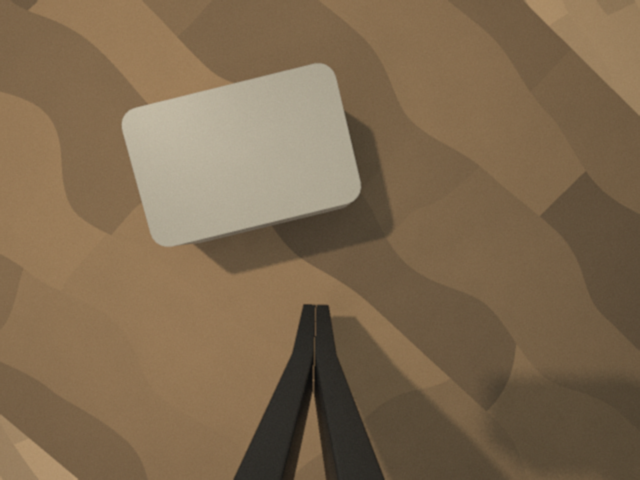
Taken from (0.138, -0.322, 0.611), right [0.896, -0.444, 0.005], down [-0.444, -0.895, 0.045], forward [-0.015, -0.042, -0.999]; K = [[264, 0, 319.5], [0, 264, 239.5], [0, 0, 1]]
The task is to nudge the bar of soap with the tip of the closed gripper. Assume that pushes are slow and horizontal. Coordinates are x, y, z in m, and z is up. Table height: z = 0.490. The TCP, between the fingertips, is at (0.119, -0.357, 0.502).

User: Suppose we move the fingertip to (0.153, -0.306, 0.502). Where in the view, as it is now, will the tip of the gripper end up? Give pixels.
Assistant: (334, 177)

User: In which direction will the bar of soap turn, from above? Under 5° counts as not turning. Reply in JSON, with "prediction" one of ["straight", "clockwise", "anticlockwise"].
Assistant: {"prediction": "anticlockwise"}

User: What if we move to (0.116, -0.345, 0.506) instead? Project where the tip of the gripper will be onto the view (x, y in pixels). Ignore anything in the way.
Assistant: (296, 303)

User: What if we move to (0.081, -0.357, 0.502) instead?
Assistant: (233, 363)

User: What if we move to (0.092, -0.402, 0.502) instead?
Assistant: (305, 444)

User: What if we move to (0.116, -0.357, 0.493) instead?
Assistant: (309, 318)
